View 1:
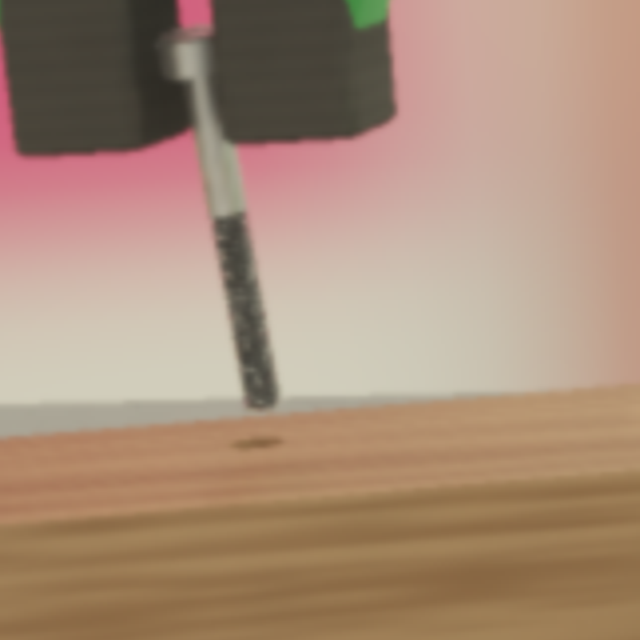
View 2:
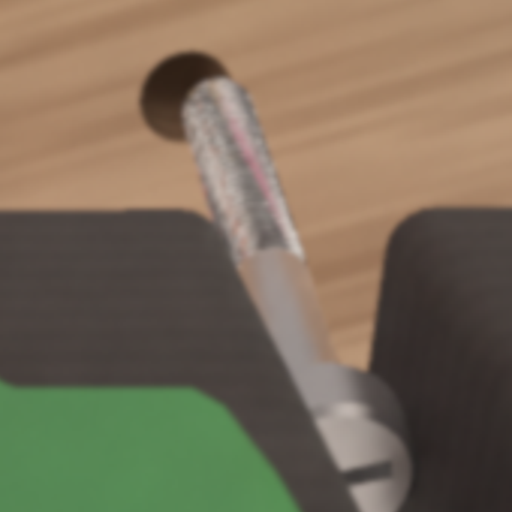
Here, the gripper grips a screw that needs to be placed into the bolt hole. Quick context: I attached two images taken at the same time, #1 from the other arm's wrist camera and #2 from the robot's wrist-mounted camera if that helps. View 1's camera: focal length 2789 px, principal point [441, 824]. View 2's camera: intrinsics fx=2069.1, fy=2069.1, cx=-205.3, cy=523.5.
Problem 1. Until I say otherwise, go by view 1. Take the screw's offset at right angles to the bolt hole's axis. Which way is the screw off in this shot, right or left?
It's off to the right.

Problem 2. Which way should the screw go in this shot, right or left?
It should go left.

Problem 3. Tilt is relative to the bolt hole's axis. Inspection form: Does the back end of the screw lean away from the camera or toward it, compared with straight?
The back end leans 7° toward the camera.

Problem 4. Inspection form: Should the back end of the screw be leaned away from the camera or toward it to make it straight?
The back end should be leaned 7° away from the camera.

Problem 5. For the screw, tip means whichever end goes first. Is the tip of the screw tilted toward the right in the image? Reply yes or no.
yes

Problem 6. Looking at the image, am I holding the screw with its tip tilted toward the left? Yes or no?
No
